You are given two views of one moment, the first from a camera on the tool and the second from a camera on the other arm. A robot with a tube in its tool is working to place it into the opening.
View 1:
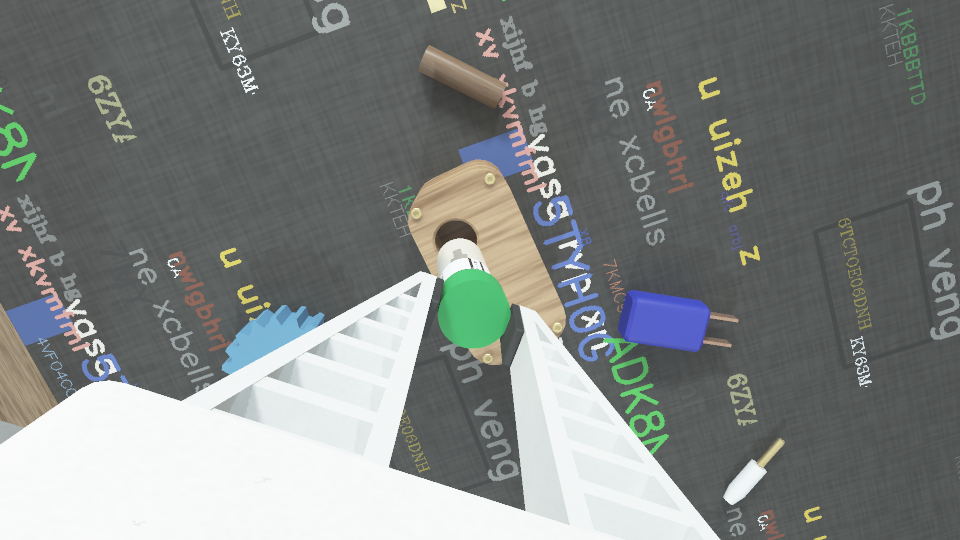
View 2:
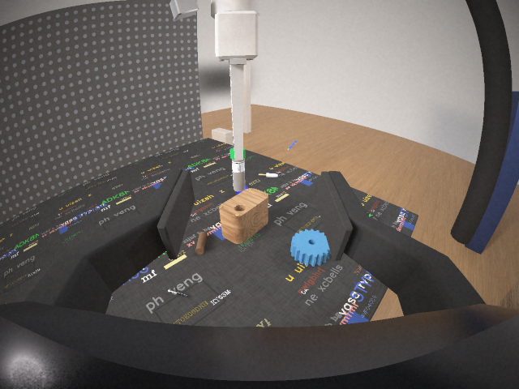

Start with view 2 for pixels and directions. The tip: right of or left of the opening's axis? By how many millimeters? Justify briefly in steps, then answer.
Tip at [239, 189], opening at [240, 207]
Gap along the axis ≈ 28.3 mm
Pushed straight in, it lands at [240, 206]
Its miss has a component of 0.1 px right
Scale that way ≈ 0.71 px/mm
Offset = 0.1 / 0.71 = 0.1 mm
Answer: right, 0.1 mm
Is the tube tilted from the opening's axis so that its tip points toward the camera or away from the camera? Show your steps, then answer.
If it were straight, the tube would be seen about 61° from end-on
It's seen about 65° from end-on
Its back end leans 65 - 61 = 4° away from the camera, so its tip points toward the camera
Answer: toward
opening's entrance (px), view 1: [456, 241]
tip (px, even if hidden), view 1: [459, 260]
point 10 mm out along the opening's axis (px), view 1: [455, 247]
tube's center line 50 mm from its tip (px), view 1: [472, 307]
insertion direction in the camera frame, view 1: [-0.02, -0.26, 0.97]
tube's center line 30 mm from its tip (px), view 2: [238, 168]
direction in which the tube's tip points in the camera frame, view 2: [0.01, 0.89, 0.46]
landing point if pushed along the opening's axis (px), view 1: [460, 243]
